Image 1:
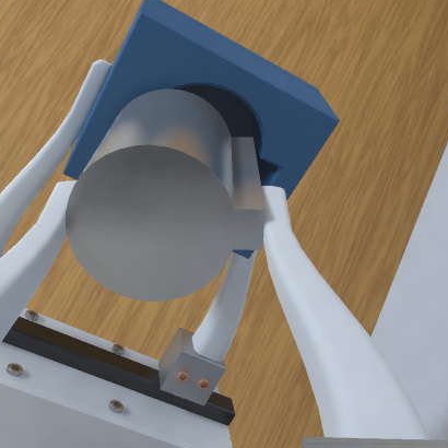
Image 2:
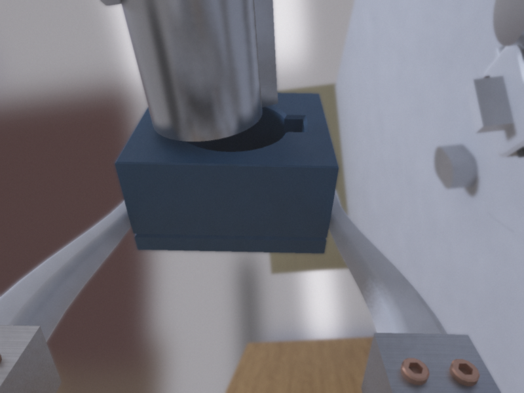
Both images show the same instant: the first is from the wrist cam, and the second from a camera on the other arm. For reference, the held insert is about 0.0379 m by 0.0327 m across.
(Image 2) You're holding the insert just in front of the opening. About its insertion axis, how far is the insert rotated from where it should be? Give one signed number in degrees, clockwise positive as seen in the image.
-28°
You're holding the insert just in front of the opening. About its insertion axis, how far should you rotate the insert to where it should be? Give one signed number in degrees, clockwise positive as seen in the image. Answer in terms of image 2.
+28°
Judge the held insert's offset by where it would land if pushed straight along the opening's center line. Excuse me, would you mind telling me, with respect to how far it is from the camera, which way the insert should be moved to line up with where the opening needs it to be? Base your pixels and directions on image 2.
Farther from the camera
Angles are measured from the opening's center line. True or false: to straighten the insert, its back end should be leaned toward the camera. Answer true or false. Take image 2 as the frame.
true
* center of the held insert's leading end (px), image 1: (170, 150)
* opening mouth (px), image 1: (200, 147)
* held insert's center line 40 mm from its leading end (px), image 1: (155, 208)
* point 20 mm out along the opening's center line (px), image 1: (202, 177)
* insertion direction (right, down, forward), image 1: [-0.05, -0.46, 0.89]
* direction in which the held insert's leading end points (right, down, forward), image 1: [0.00, -0.39, 0.92]
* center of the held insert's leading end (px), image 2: (208, 115)
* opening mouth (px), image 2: (233, 122)
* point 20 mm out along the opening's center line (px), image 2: (231, 57)
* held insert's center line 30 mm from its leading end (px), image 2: (189, 5)
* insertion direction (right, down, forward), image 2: [-0.02, 0.79, 0.62]
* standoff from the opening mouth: 3.6 mm
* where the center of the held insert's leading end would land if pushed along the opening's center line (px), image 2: (209, 126)
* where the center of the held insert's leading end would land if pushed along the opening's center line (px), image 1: (170, 146)
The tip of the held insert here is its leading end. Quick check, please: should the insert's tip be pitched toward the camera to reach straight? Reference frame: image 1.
Yes
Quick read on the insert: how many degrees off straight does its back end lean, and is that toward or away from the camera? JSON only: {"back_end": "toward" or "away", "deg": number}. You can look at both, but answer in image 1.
{"back_end": "toward", "deg": 4}
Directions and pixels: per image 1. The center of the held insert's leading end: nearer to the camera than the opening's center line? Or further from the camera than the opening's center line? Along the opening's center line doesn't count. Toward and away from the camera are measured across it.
nearer
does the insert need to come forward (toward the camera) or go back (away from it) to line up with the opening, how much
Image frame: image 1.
back, 0.6 mm
